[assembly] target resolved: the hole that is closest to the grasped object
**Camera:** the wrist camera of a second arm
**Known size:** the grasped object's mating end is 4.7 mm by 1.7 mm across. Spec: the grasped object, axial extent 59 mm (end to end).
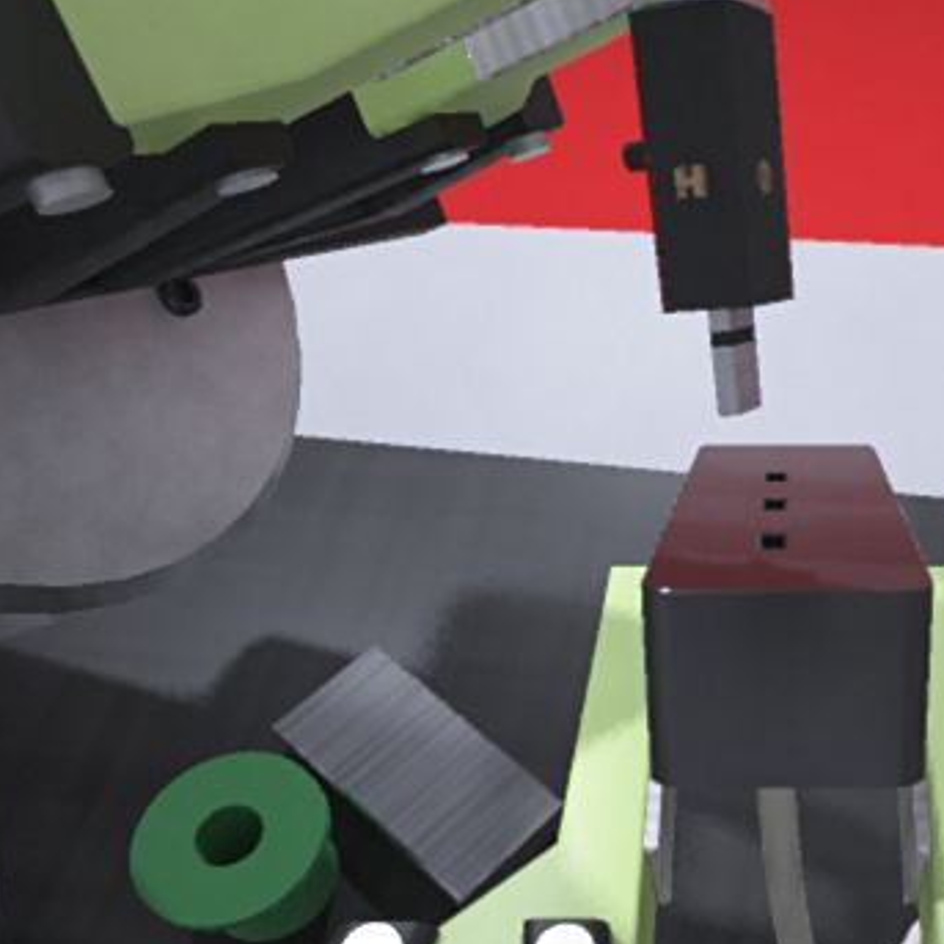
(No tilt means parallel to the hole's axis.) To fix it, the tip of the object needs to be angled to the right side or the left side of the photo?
It needs to be angled to the left side.
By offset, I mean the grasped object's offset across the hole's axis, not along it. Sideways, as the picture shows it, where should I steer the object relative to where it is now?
Further right
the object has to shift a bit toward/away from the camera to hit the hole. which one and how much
away, 2.9 mm
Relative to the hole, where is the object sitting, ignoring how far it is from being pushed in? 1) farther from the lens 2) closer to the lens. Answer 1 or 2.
2
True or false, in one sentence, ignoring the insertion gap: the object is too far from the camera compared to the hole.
False, it is not too far from the camera.
